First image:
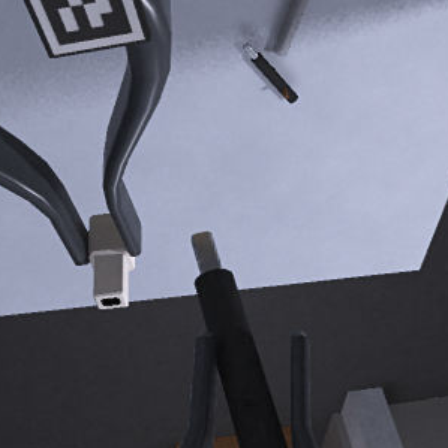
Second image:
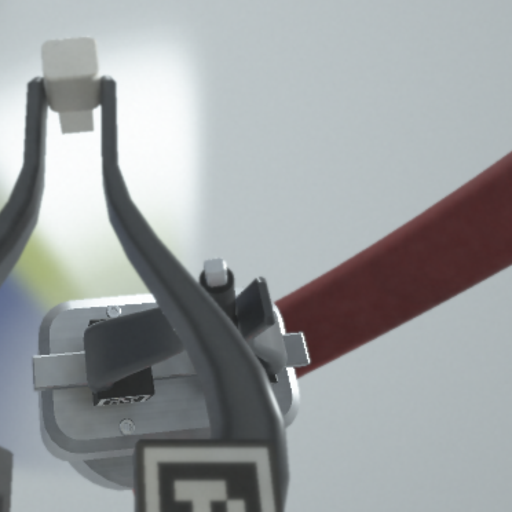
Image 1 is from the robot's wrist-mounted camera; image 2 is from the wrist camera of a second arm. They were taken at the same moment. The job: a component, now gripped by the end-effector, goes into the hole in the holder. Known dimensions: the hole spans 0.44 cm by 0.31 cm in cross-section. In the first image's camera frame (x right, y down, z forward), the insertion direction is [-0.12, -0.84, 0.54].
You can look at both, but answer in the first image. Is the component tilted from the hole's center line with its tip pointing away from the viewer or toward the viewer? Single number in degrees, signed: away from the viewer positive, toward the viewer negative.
2

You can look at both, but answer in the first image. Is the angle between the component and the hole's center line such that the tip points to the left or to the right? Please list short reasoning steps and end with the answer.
Tip at (201, 236)
30 mm back along its center line: (239, 365)
If it were straight, that would be at (210, 371)
The difference has a component of 28.7 px to the right
At about 5.9 px/mm, that's 28.7 / 5.9 = 4.9 mm
Its back end leans asin(4.9 / 30) = 9° that way, so its tip points to the left
Final answer: Left

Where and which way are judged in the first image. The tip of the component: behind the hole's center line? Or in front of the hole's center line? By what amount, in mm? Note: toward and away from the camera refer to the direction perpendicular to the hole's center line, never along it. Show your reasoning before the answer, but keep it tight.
The first image: tip at (201, 236), hole at (110, 301)
The second image: tip at (214, 265), hole at (77, 121)
Let g be the gap along the axis, d the offset away from the first image's camera, and s the offset to the right in the first image
s ≈ 18.9 mm
In the first image it looks -13.0 mm out along the axis: 0.81 g + 0.59 d - 0.04 s = -13.0
In the second image it looks 30.9 mm out along the axis: 0.48 g - 0.87 d - 0.13 s = 30.9
Solving: g = 9.1 mm, d = -33.3 mm
Final answer: In front, 33.3 mm

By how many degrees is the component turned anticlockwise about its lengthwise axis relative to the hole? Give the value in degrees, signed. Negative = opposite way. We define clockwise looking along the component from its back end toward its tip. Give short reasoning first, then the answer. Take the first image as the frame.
Across its tip, its midline runs from (191, 238) to (210, 234)
Matched to the hole, that would run from (191, 239) to (210, 234)
So it's rolled about 1° clockwise
Final answer: -1

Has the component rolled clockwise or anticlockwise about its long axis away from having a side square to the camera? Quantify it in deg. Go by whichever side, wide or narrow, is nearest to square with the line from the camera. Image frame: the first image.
Unclear from this view: somewhere between 11 degrees clockwise and 21 degrees anticlockwise. A closer look or another angle would help.

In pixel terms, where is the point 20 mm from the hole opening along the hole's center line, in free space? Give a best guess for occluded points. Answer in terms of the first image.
(109, 376)

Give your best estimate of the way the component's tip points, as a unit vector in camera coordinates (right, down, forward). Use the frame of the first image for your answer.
[-0.28, -0.81, 0.52]

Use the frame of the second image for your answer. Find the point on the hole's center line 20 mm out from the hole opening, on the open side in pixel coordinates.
(81, 162)

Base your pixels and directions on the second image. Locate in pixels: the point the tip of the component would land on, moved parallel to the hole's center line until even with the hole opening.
(220, 250)

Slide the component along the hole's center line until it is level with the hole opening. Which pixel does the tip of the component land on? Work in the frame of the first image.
(198, 201)

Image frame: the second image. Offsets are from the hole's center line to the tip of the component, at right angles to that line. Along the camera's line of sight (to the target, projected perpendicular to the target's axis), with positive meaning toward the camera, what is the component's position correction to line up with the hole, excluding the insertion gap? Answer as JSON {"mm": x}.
{"mm": -24.0}
